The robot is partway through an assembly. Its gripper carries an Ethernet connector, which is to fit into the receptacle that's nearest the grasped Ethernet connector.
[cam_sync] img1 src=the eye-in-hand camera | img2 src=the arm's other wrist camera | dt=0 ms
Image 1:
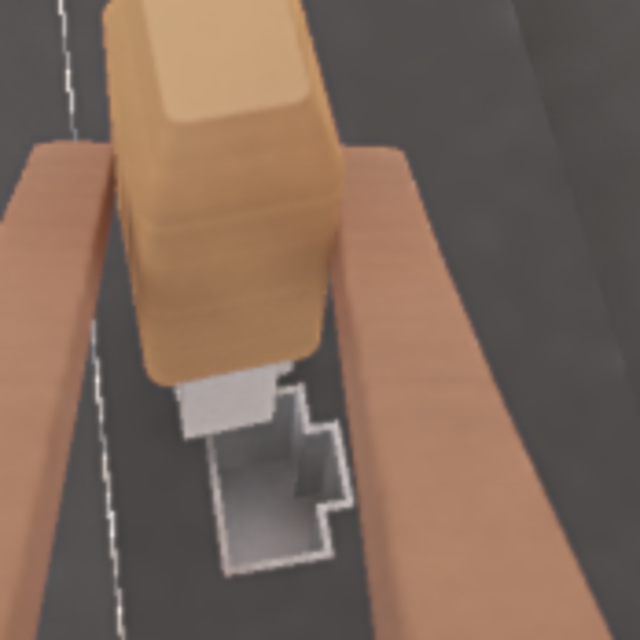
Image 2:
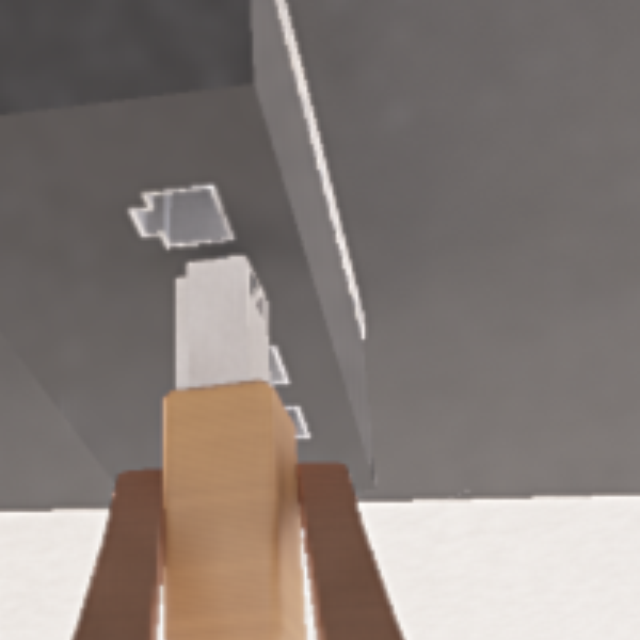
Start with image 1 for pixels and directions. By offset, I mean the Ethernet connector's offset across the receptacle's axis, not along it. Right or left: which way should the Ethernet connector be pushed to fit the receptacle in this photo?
It should be pushed to the right.
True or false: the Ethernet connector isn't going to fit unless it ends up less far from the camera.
True
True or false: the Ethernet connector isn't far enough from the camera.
False
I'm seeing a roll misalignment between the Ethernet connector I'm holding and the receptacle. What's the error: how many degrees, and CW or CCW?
3° CCW
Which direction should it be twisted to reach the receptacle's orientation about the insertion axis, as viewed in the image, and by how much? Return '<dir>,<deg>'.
clockwise,3
